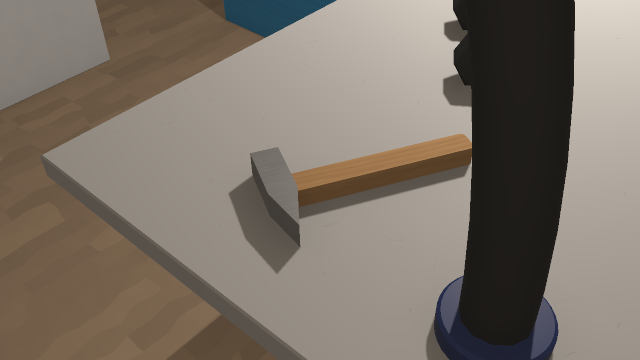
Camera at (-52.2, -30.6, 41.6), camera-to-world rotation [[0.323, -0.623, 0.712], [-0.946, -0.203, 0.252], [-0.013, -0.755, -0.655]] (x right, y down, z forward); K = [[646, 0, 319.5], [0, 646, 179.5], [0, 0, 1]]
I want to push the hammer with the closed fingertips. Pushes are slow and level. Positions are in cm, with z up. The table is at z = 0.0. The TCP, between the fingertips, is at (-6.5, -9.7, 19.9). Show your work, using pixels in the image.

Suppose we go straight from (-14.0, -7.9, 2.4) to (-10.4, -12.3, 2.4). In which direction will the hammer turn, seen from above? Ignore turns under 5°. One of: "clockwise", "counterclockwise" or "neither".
Center of mass: (288, 186)
Path: (225, 193) to (284, 178)
Looking along the push, its line passes 0.1 cm left of the center of mass.
That leaves almost no lever to turn it.
Answer: neither
